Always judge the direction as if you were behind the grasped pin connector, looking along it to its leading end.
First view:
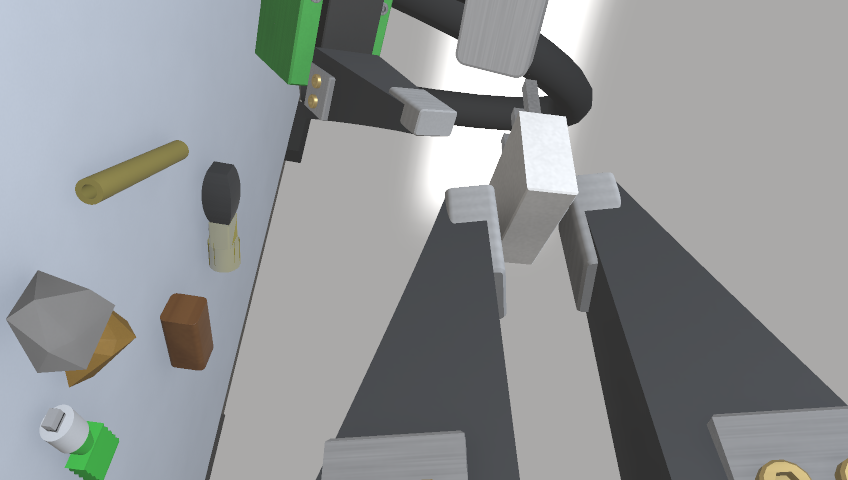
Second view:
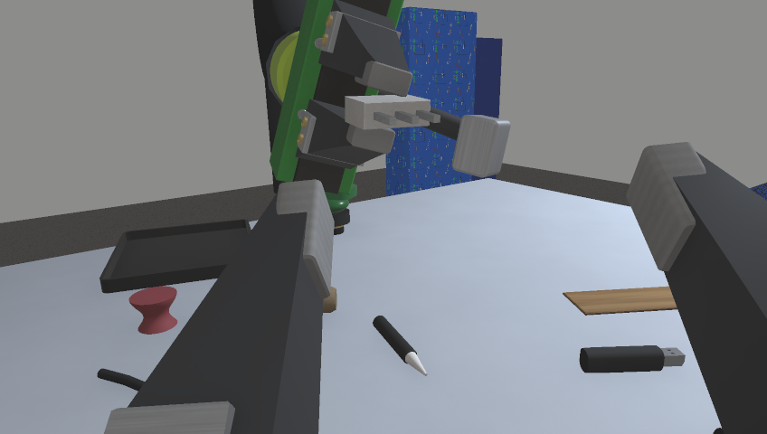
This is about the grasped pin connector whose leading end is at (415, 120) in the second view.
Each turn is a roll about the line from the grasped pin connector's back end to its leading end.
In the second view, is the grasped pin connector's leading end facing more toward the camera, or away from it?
Toward

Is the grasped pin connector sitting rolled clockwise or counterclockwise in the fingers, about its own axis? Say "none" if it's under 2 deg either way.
Clockwise

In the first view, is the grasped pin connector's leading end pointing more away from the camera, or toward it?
Away

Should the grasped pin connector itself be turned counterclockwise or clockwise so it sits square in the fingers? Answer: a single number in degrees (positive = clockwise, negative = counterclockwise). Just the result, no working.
-16
